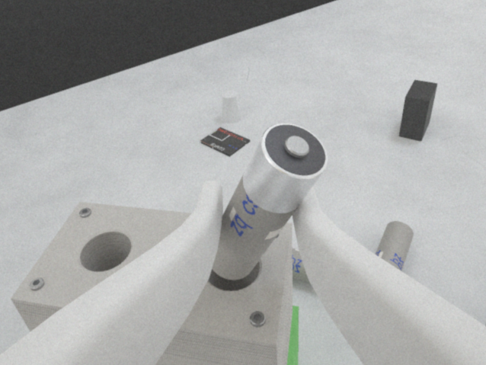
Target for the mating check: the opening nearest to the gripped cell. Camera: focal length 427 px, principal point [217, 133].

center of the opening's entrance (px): [231, 265]
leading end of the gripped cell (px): [230, 256]
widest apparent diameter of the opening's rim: 55 px
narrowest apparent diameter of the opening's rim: 45 px
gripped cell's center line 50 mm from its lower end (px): [295, 148]
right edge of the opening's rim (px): [259, 262]
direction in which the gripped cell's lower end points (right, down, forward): [-0.24, 0.64, 0.73]
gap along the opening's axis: 5.0 mm
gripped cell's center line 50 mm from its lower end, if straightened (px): [211, 105]
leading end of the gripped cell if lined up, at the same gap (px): [230, 254]
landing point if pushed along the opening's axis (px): [231, 267]
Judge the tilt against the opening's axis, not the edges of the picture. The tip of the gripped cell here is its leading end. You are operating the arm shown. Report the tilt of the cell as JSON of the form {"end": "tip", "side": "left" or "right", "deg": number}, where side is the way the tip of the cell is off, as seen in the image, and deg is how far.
{"end": "tip", "side": "left", "deg": 18}
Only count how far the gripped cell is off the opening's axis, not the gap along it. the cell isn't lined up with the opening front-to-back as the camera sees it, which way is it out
forward, toward the camera
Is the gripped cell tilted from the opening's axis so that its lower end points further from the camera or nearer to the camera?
further
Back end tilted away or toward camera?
toward
